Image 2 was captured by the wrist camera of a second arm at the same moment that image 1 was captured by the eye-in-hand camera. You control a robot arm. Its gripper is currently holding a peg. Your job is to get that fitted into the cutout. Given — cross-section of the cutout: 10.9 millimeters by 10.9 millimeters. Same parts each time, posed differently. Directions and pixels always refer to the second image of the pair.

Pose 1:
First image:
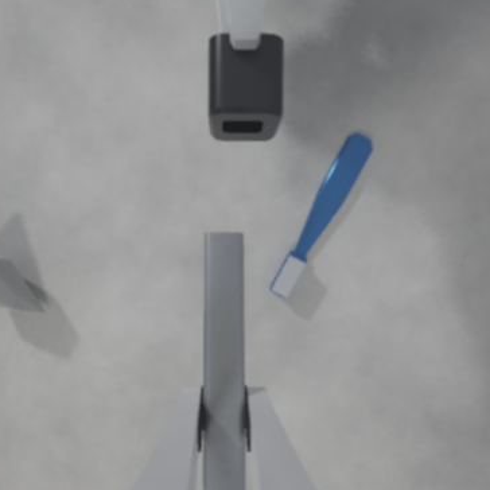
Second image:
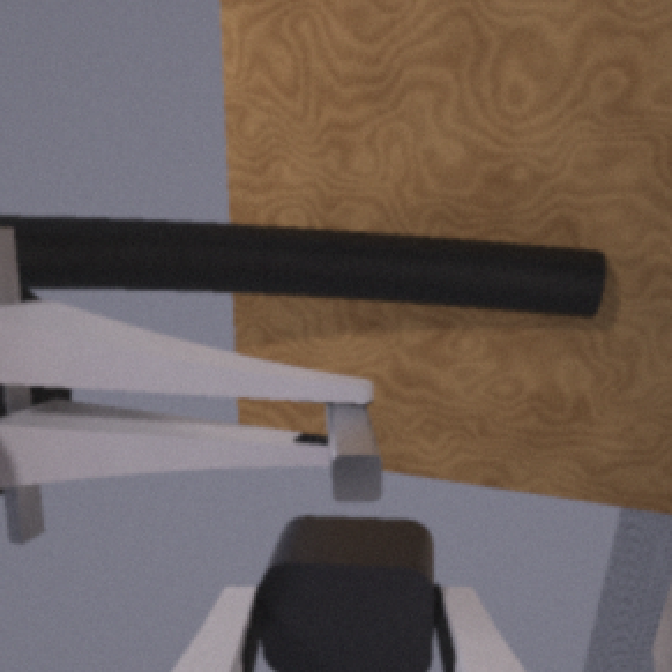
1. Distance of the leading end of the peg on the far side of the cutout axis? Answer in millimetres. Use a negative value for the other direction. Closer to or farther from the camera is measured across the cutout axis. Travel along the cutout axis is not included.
-4.4

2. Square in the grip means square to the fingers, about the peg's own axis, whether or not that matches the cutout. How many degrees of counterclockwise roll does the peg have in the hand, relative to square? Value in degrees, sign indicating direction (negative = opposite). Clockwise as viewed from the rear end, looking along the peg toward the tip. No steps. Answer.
0

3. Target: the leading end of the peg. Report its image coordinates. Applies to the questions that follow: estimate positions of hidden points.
x=357, y=478

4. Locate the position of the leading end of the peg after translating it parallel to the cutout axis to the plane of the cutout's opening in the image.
x=342, y=537

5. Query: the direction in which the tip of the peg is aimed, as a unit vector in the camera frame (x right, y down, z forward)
[0.05, 0.26, -0.96]

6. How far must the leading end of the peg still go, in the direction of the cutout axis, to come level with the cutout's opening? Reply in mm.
29.4 mm

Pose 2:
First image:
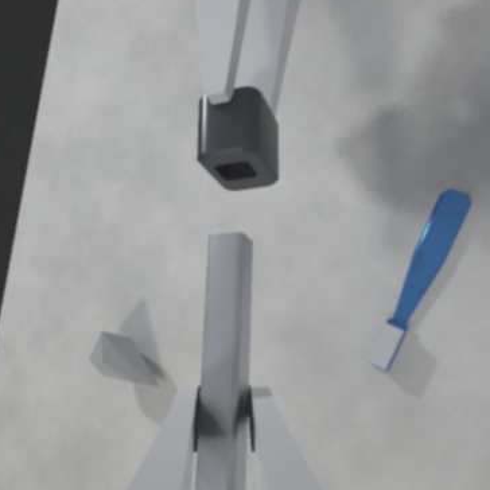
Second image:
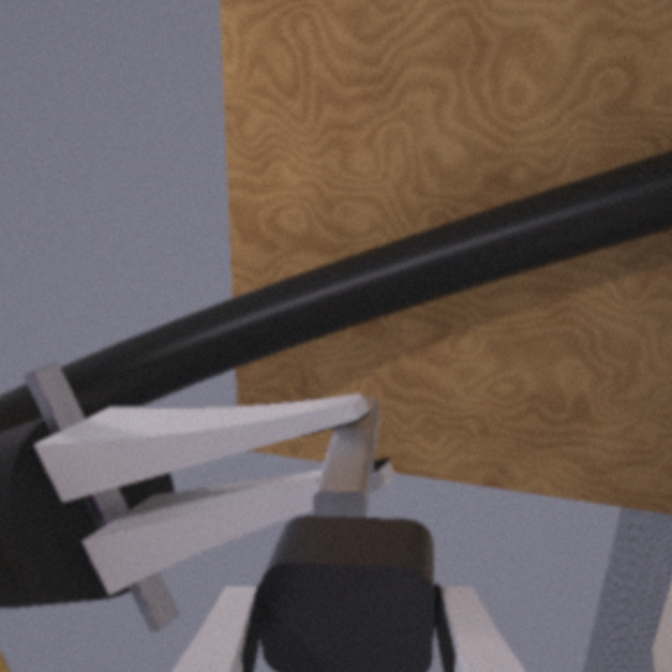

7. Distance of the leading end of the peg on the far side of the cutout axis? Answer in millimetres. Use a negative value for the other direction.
+1.4

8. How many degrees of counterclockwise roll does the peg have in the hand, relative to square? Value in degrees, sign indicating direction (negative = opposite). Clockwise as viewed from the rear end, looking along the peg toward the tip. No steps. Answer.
+23

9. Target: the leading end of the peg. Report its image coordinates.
x=338, y=515

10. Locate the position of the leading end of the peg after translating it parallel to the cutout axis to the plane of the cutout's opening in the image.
x=325, y=564

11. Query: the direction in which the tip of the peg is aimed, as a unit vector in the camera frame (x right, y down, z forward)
[-0.08, 0.28, -0.96]

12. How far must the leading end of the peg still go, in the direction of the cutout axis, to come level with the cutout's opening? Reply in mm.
22.0 mm
